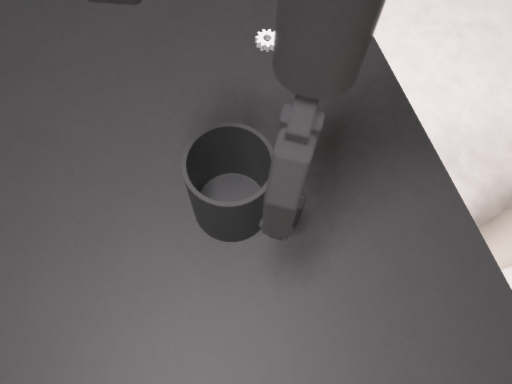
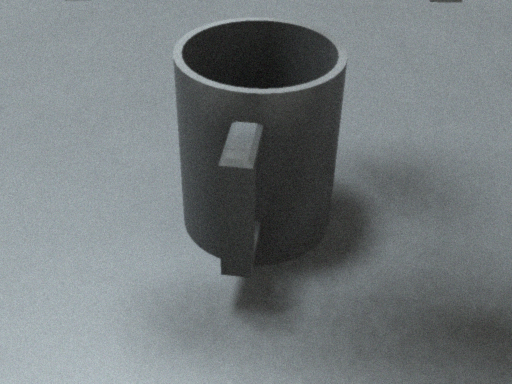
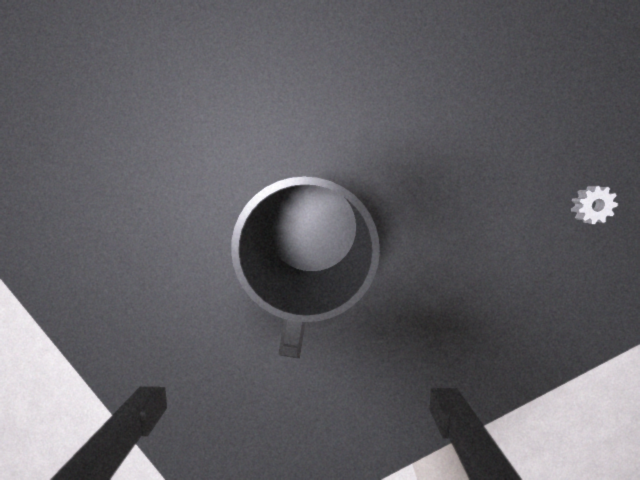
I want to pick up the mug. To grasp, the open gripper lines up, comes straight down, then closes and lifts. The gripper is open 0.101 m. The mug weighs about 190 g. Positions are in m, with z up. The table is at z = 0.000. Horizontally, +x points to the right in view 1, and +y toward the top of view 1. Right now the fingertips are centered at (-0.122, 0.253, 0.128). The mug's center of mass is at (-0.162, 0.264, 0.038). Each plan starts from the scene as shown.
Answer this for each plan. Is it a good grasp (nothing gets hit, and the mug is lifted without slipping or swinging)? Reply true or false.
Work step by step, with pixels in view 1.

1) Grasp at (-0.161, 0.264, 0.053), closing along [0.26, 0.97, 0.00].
Open fingertips: (220, 242) and (254, 134)
Their height above the table: 0.053 m
Way in: clear.
The fingers overlap it by 0.034 m from their tips.
Width at the pads: 0.069 m
Once gripped, the pads press on it about 10° from head-on.
Weight: about 190 g
Center of mass: (237, 192), 0.001 m horizontally from the middle of where it's gripped
The pads can hold that.
Answer: true

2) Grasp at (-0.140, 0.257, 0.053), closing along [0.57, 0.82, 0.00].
Open fingertips: (227, 241) and (298, 148)
Their height above the table: 0.053 m
Way in: clear.
The fingers overlap it by 0.033 m from their tips.
Width at the pads: 0.031 m
Once gripped, the pads press on it head-on.
Weight: about 190 g
Center of mass: (237, 192), 0.023 m horizontally from the middle of where it's gripped
The pads can hold that.
Answer: true

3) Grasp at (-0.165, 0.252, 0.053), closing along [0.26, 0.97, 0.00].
Open fingertips: (215, 257) and (249, 146)
Their height above the table: 0.053 m
Way in: clear.
The fingers overlap it by 0.034 m from their tips.
Width at the pads: 0.070 m
Once gripped, the pads press on it about 10° from head-on.
Weight: about 190 g
Center of mass: (237, 192), 0.001 m horizontally from the middle of where it's gripped
The pads can hold that.
Answer: true

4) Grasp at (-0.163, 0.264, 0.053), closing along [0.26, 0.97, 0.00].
Open fingertips: (218, 241) and (252, 133)
Their height above the table: 0.053 m
Way in: clear.
The fingers overlap it by 0.034 m from their tips.
Width at the pads: 0.070 m
Once gripped, the pads press on it about 10° from head-on.
Weight: about 190 g
Center of mass: (237, 192), 0.000 m horizontally from the middle of where it's gripped
The pads can hold that.
Answer: true

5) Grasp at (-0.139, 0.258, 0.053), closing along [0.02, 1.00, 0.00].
Open fingertips: (264, 251) and (266, 138)
Their height above the table: 0.053 m
Way in: clear.
The fingers overlap it by 0.034 m from their tips.
Width at the pads: 0.045 m
Once gripped, the pads press on it head-on.
Weight: about 190 g
Center of mass: (237, 192), 0.024 m horizontally from the middle of where it's gripped
The pads can hold that.
Answer: true
